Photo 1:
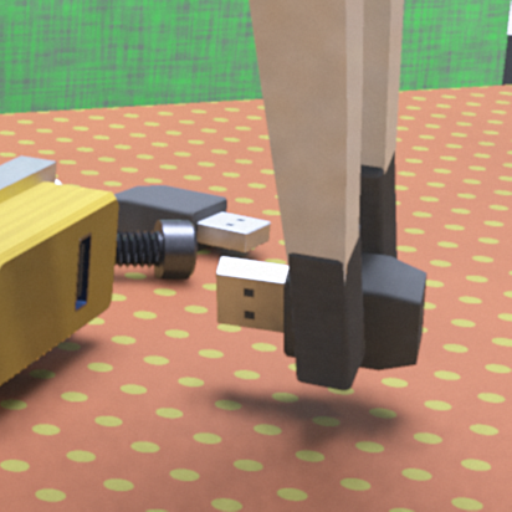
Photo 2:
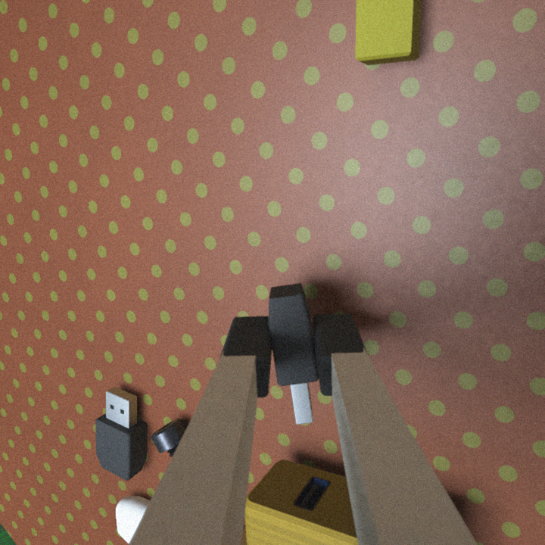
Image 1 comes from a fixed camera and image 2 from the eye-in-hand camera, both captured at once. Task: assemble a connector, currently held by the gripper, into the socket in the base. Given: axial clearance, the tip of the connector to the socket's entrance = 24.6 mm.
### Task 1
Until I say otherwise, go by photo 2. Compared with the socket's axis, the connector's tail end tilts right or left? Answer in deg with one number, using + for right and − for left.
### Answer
-6
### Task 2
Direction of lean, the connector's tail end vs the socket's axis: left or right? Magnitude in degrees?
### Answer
6° left
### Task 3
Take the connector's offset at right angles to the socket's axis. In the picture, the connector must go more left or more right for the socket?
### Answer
More right
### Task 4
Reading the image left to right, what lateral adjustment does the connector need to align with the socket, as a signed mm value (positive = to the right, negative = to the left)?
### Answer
+1.7 mm
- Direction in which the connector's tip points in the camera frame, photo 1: [-0.94, -0.12, 0.33]
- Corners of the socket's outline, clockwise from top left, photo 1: (79, 241), (91, 234), (86, 302), (75, 310)
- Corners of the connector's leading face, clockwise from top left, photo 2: (295, 404), (311, 402), (313, 422), (296, 425)
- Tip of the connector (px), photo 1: (218, 290)
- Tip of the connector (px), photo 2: (304, 413)
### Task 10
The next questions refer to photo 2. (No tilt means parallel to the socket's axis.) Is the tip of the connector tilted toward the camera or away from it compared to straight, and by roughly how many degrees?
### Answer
Toward the camera, 3°
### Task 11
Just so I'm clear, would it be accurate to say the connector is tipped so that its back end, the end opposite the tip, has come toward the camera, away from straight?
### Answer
No
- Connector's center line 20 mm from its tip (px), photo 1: (336, 307)
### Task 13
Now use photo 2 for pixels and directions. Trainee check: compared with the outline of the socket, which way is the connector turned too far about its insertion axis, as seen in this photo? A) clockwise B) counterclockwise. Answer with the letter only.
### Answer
B
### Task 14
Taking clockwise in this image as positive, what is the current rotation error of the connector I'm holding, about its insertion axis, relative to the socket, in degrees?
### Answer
-27°
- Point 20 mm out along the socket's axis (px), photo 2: (310, 428)
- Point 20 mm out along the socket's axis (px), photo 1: (190, 291)
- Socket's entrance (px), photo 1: (83, 272)
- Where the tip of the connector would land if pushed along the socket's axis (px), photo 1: (86, 266)
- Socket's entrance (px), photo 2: (312, 492)
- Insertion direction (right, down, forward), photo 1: [-0.88, -0.14, 0.44]
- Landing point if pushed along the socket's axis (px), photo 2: (306, 492)
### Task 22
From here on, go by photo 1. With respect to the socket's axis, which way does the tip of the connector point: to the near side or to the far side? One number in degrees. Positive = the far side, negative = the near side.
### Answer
-7
